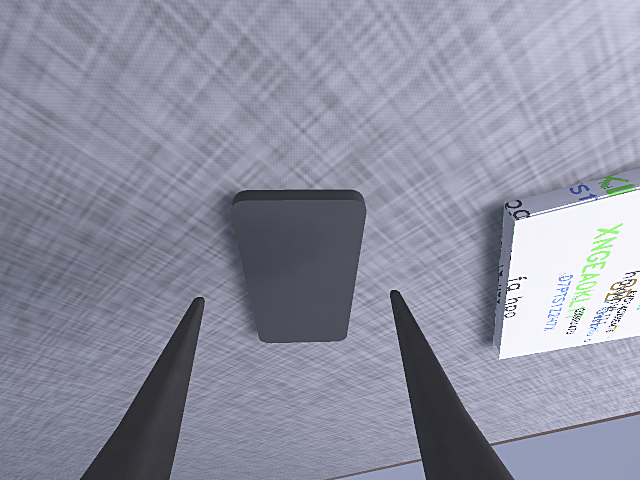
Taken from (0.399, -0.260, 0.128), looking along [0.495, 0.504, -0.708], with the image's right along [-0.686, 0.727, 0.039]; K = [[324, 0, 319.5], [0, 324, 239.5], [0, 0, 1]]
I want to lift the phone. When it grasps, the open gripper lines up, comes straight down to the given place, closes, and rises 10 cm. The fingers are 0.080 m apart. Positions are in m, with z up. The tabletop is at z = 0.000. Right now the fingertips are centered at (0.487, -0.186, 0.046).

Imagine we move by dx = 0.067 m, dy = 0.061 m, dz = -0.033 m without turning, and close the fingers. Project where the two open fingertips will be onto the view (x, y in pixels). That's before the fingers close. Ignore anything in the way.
(244, 334) and (359, 330)

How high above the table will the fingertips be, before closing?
0.013 m

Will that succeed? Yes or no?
No
